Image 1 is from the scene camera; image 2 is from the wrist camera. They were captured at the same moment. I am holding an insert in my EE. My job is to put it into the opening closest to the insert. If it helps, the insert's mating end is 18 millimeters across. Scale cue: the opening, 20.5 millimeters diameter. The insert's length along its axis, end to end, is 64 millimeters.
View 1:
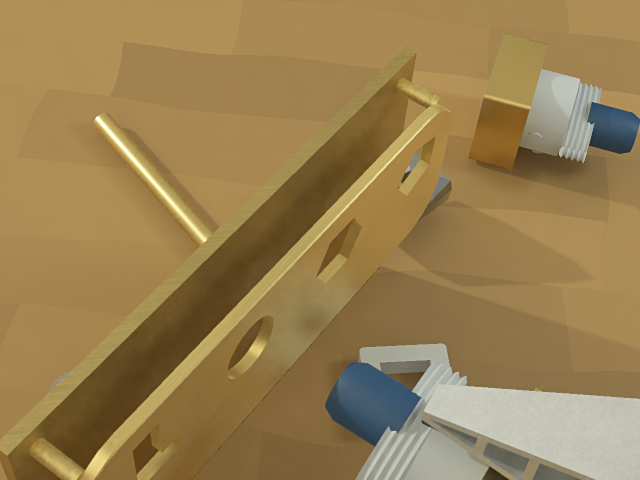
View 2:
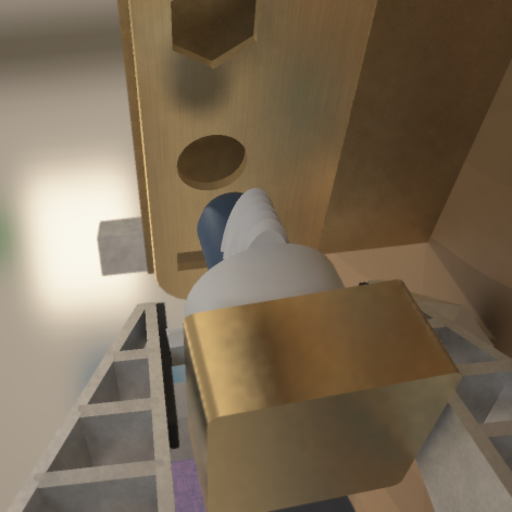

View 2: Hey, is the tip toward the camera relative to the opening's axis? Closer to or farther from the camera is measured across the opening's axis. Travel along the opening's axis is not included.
Yes
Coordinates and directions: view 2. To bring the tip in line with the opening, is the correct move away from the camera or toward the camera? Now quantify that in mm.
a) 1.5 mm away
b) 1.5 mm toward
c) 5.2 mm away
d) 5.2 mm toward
c
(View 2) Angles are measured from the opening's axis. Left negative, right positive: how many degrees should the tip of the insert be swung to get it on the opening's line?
4°
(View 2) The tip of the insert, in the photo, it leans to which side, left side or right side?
left
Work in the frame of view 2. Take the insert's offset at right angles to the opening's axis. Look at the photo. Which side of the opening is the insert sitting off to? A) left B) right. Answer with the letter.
B
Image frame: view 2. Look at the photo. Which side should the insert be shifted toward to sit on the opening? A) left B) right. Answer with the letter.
A
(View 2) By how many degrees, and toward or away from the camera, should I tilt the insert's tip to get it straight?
3 degrees, toward the camera.
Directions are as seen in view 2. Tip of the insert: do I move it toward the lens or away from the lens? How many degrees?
Toward the lens, 3°
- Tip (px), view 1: (339, 384)
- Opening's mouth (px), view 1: (251, 347)
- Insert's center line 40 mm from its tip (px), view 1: (468, 464)
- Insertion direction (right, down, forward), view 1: [-0.81, -0.50, 0.32]
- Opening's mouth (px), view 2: (212, 163)
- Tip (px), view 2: (229, 214)
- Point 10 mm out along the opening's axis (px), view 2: (218, 187)
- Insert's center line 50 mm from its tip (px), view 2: (293, 387)
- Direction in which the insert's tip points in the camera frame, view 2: [-0.18, -0.69, 0.70]
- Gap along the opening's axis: 26.1 mm
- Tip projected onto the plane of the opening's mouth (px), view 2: (212, 149)
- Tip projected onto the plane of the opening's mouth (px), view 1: (262, 334)
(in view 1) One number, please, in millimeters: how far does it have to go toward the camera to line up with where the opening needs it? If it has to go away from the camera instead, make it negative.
+2.4 mm
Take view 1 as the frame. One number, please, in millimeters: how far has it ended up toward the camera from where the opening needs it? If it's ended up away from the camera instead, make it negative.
-2.4 mm
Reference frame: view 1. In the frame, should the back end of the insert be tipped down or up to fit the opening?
down
